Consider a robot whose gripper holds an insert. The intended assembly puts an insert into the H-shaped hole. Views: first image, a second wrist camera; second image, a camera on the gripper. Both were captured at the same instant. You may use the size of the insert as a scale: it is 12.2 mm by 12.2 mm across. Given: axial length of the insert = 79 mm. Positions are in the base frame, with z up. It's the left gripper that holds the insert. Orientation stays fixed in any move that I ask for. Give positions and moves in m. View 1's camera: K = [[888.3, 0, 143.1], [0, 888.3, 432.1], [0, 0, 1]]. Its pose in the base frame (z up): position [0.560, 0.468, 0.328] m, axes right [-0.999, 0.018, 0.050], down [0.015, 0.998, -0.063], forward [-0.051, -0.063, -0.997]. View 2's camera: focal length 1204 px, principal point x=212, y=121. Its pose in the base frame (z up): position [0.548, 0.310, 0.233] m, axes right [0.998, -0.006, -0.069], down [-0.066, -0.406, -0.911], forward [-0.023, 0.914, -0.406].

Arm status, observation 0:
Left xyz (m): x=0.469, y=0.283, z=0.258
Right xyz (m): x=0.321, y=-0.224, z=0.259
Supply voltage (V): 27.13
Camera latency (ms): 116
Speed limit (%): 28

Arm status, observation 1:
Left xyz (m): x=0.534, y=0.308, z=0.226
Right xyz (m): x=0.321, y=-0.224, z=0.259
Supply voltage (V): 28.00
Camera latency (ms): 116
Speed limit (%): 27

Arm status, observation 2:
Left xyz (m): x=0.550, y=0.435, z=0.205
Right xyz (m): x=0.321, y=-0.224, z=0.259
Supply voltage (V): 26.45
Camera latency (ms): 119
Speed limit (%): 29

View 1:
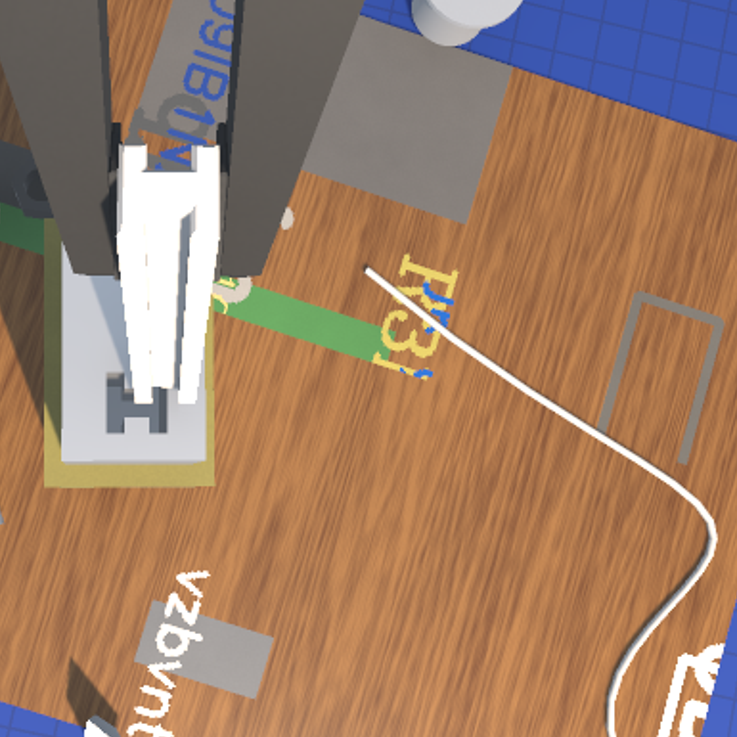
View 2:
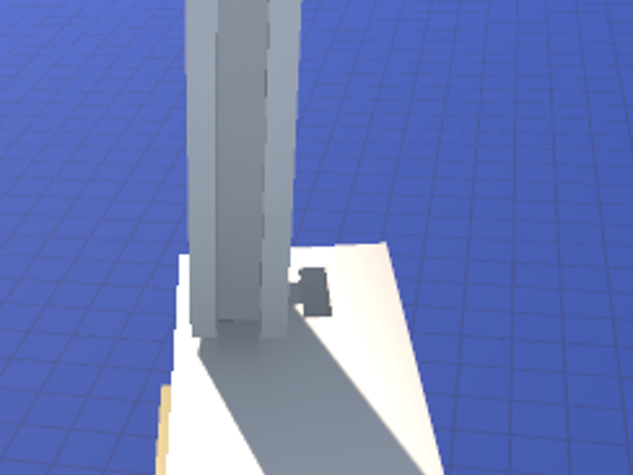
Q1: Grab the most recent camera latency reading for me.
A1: 119 ms
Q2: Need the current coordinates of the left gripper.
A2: x=0.550, y=0.435, z=0.205
